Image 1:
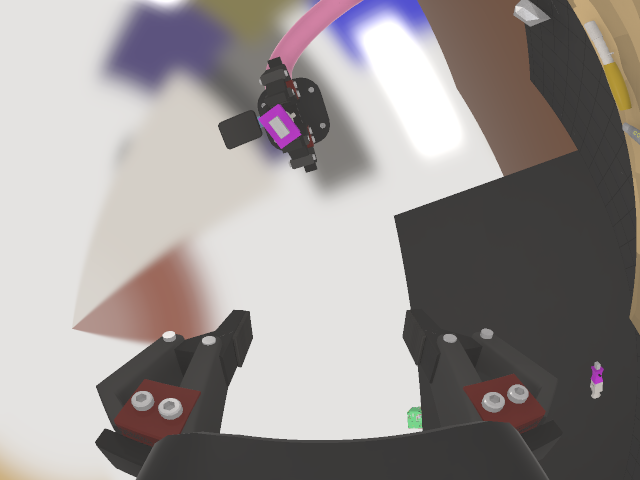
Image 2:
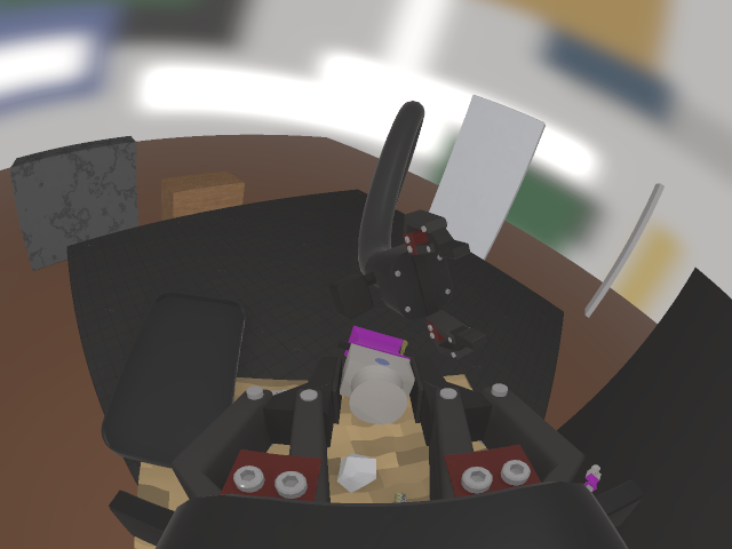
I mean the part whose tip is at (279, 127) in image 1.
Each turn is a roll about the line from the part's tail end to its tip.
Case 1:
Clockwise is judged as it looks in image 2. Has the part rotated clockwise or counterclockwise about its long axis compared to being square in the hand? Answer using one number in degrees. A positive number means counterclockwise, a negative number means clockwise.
-17
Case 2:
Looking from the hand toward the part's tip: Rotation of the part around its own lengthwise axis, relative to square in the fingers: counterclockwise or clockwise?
clockwise
